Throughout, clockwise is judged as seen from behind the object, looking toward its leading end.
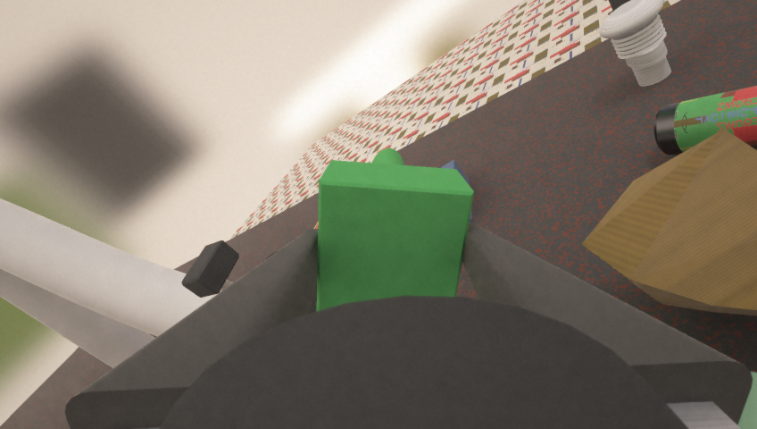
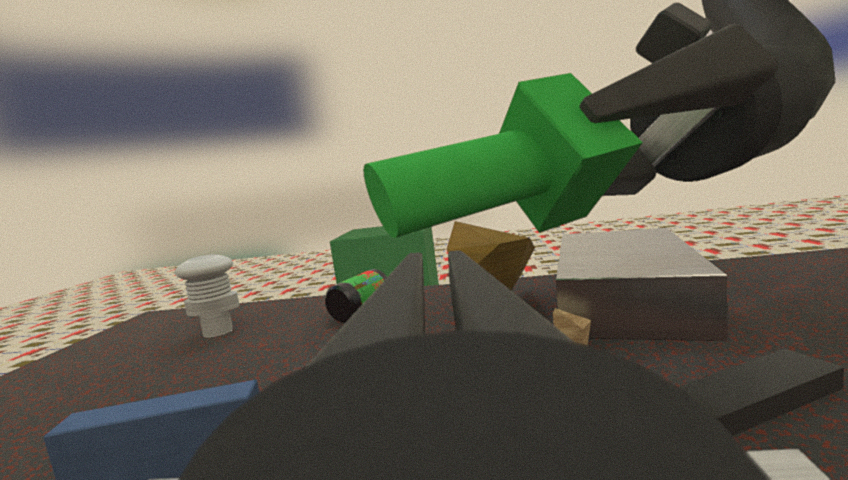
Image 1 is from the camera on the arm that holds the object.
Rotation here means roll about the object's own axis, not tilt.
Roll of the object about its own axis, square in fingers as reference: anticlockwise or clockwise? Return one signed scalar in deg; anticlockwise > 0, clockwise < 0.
-7
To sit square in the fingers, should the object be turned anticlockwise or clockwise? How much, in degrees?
anticlockwise, 7°
